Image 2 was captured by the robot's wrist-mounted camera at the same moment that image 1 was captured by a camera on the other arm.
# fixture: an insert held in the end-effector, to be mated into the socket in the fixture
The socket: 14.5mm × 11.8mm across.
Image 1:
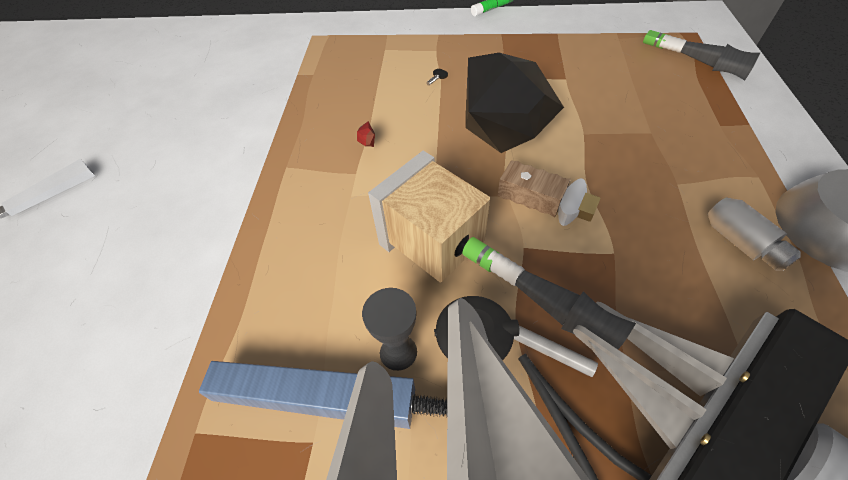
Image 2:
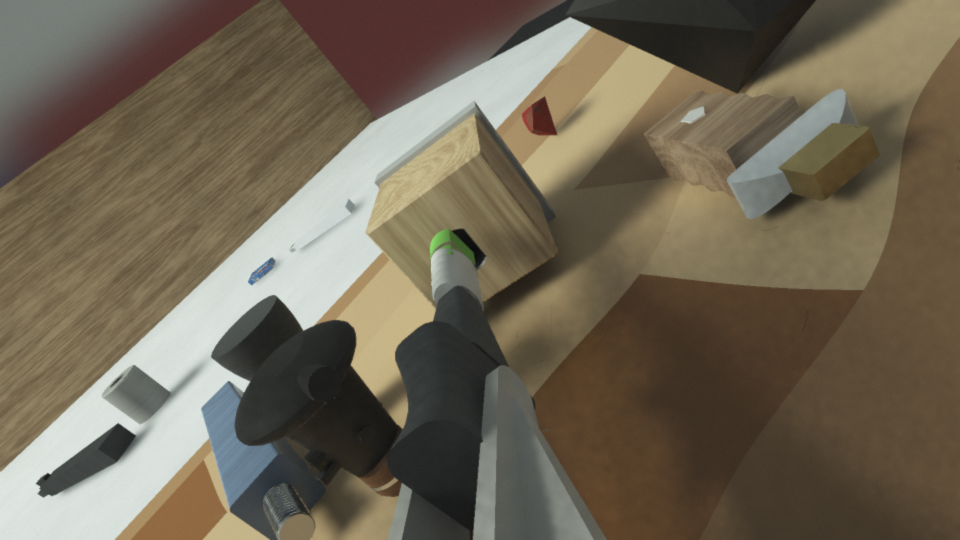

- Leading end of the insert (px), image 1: (469, 245)
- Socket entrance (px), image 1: (463, 245)
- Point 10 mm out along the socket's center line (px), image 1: (476, 255)
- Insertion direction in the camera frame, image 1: [-0.73, -0.54, 0.42]
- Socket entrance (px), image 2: (462, 252)
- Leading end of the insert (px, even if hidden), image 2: (451, 247)
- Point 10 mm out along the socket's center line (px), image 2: (462, 267)
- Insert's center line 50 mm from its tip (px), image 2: (462, 341)
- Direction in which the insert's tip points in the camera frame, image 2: [-0.09, -0.44, 0.89]
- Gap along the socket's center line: 4.4 mm
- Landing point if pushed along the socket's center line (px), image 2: (451, 241)
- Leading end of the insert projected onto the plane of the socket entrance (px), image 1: (462, 241)
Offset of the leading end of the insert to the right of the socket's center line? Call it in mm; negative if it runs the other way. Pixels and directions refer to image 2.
-3.0
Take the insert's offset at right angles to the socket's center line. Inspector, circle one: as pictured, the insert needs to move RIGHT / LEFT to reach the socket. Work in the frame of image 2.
Right
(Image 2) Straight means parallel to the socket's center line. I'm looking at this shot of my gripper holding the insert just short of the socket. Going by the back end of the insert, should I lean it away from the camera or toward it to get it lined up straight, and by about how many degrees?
Away from the camera, 2°
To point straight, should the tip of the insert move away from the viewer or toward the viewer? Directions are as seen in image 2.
toward
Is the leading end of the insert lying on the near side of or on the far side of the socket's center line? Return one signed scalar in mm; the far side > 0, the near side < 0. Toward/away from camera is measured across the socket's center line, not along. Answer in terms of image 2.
-3.7
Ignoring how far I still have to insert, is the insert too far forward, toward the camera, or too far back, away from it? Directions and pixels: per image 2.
It's too far forward.
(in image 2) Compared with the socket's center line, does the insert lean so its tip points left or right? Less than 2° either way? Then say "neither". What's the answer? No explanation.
Left
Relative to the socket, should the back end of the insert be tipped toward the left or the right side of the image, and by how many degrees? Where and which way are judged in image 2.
Toward the left side, 3 degrees
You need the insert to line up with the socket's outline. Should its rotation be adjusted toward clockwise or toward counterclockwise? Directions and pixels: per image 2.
It should be adjusted toward clockwise.
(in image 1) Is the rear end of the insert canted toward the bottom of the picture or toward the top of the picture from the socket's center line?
Up
